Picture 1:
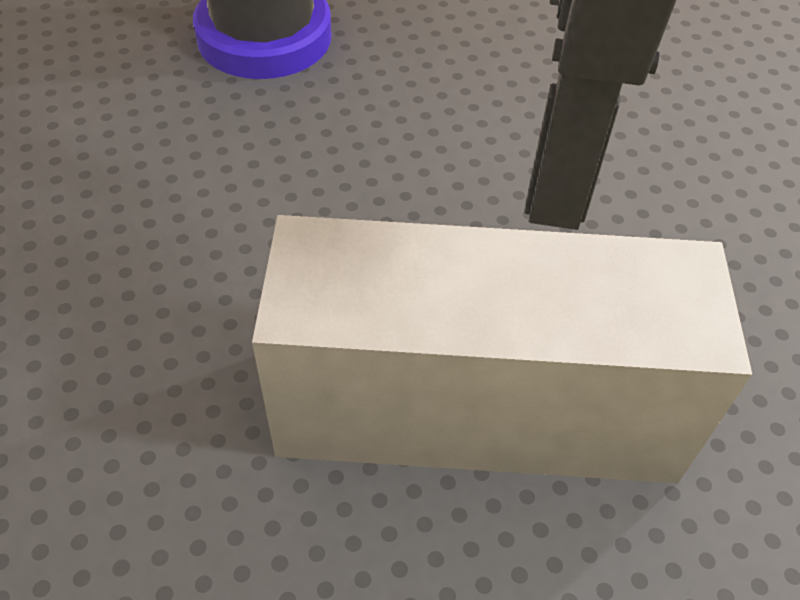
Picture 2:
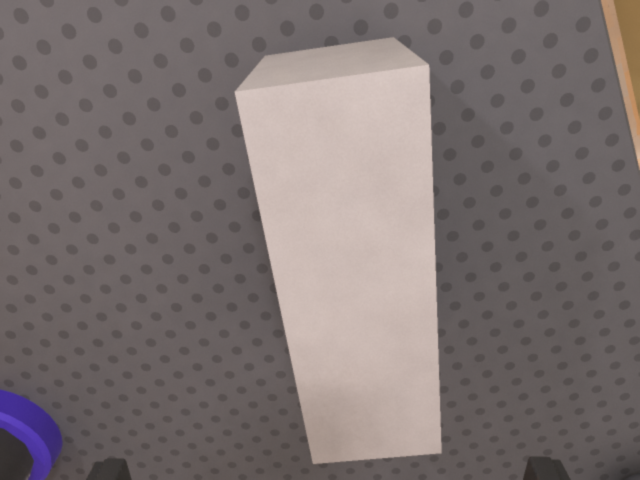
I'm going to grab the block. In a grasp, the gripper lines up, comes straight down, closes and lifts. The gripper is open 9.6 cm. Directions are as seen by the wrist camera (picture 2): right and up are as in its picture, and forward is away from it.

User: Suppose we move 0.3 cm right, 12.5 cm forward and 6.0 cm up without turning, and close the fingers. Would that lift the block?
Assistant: Yes.

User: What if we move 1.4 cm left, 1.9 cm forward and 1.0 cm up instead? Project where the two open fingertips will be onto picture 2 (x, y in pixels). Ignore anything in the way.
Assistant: (110, 414) and (446, 412)

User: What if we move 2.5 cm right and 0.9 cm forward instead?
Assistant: (240, 464) and (603, 462)

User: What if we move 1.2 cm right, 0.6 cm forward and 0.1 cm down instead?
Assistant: (188, 471) and (560, 469)

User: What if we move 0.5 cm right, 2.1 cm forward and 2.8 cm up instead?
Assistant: (177, 350) and (510, 347)
